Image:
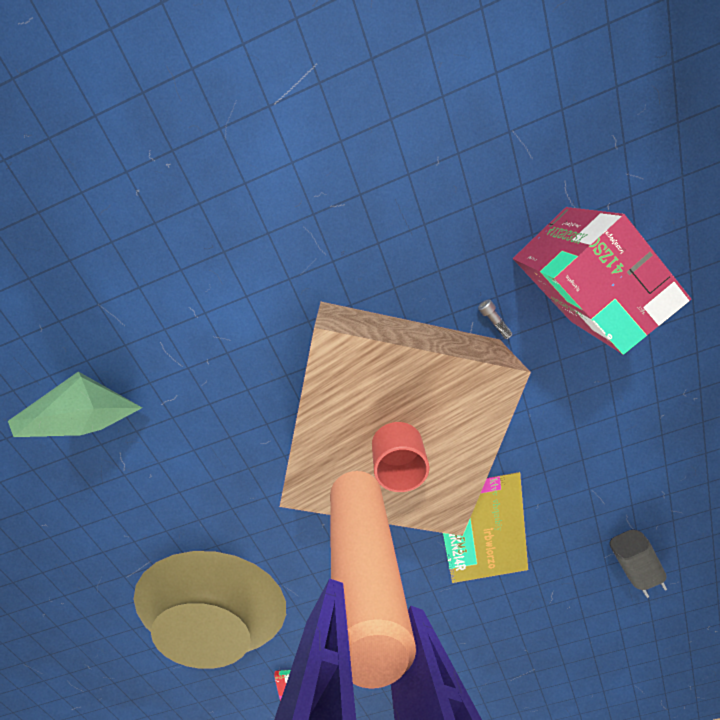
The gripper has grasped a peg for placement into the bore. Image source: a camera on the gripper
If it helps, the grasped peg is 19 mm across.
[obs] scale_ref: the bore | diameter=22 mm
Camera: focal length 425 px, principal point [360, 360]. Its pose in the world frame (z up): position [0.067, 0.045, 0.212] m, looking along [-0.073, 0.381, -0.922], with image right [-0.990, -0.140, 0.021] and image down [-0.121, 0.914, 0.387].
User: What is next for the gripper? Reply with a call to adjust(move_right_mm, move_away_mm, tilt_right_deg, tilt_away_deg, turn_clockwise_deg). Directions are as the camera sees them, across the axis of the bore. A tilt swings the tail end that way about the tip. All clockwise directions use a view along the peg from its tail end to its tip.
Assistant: adjust(19.5, 11.9, -4, 8, 0)
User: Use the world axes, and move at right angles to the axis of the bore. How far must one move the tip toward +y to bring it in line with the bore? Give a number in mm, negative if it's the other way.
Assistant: 6.9
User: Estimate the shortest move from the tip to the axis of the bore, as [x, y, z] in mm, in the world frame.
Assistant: [-21.8, 6.9, 0.0]
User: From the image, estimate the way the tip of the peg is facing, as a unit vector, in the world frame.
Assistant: [0.03, 0.14, -0.99]
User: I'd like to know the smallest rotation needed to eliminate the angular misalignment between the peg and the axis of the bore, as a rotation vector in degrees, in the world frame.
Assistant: [-8, 2, 0]
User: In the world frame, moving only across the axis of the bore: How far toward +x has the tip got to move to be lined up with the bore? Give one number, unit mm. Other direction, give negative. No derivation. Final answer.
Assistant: -21.8
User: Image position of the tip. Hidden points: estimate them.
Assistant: [355, 491]
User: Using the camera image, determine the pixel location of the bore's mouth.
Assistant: [401, 470]
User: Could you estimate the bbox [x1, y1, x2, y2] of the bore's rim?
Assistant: [376, 449, 426, 490]
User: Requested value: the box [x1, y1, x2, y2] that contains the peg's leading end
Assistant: [335, 473, 375, 508]
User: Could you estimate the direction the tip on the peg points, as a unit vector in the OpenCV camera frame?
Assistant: [-0.07, -0.25, 0.96]
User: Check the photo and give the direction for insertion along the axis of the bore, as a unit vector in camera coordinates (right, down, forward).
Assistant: [-0.02, -0.39, 0.92]
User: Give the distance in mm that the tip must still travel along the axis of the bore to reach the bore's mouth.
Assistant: 24.9 mm
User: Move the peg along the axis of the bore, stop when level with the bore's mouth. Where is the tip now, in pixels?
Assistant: [354, 452]
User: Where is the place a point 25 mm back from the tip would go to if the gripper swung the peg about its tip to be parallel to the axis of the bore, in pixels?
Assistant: [356, 543]
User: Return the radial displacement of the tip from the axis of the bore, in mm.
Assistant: 22.8
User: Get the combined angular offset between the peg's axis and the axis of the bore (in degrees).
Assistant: 8.5
